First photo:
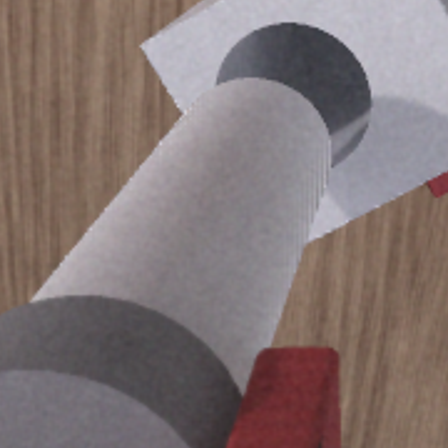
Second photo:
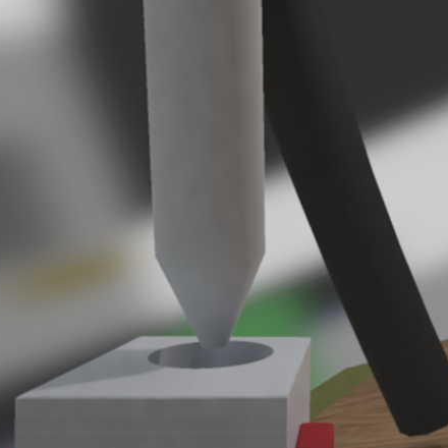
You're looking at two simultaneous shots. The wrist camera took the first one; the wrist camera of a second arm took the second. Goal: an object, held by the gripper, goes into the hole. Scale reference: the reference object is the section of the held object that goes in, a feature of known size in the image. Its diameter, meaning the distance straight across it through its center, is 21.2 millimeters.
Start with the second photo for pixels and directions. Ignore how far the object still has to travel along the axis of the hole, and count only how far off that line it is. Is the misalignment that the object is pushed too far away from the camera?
Yes

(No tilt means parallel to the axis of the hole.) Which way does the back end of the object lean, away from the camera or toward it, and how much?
Toward the camera, 6 degrees.

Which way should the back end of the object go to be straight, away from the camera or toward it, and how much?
Away from the camera, 6 degrees.

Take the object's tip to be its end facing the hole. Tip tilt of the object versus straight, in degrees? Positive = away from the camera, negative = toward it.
+6°

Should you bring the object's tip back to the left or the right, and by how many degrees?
The left, 3°

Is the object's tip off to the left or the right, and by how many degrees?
The right, 3°
